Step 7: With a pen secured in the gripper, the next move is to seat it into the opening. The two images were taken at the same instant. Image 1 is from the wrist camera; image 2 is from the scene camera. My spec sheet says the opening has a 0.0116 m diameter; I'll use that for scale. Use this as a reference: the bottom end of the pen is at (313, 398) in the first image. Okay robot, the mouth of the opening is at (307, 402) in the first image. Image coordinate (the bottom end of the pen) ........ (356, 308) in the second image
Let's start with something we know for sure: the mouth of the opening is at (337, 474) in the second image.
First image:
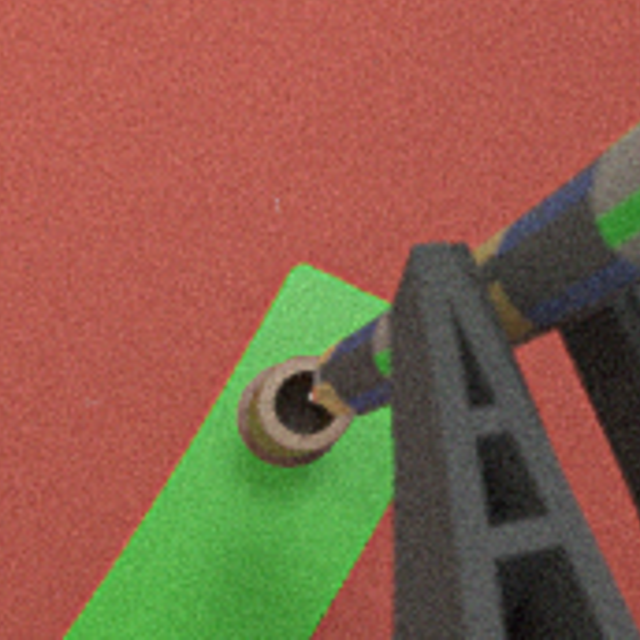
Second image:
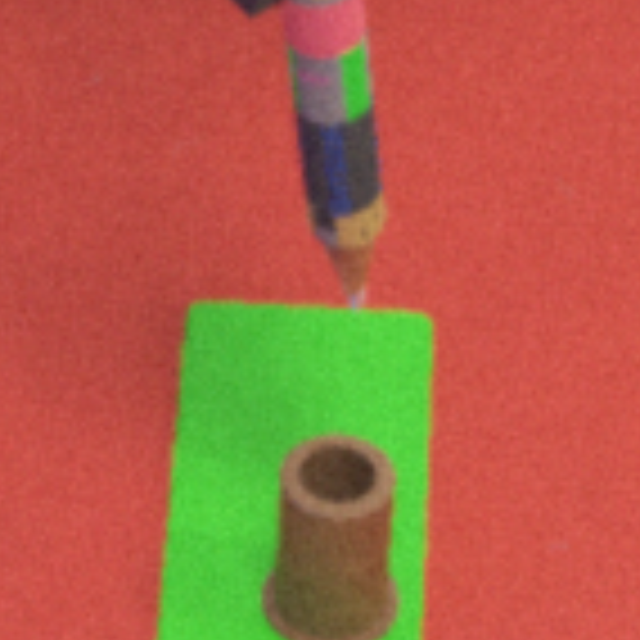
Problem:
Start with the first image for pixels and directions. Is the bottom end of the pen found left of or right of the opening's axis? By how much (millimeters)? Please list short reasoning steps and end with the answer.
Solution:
Leading end at (313, 398), opening at (307, 402)
Gap along the axis ≈ 30.9 mm
Pushed straight in, it lands at (292, 413)
Its miss has a component of 15.5 px left
Scale that way ≈ 5.86 px/mm
Offset = 15.5 / 5.86 = 2.6 mm
So: 2.6 mm left
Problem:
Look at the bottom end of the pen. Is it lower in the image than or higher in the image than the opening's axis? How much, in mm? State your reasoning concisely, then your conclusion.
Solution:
Leading end at (313, 398), opening at (307, 402)
Gap along the axis ≈ 30.9 mm
Pushed straight in, it lands at (292, 413)
Its miss has a component of 9.0 px down in the image
Scale that way ≈ 5.63 px/mm
Offset = 9.0 / 5.63 = 1.6 mm
So: 1.6 mm lower
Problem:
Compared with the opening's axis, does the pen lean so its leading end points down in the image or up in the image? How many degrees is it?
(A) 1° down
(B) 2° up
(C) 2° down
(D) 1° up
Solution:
C
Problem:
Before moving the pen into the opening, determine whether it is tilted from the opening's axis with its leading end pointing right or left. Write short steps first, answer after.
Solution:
Leading end at (313, 398)
50 mm back along its center line: (436, 333)
If it were straight, that would be at (368, 357)
The difference has a component of 71.6 px right
At about 9.14 px/mm, that's 71.6 / 9.14 = 7.8 mm
Its tail end leans asin(7.8 / 50) = 9° that way, so its leading end points left
So: Left
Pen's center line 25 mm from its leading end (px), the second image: (343, 190)
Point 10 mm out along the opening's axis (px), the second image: (340, 426)
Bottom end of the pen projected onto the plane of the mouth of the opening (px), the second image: (347, 460)
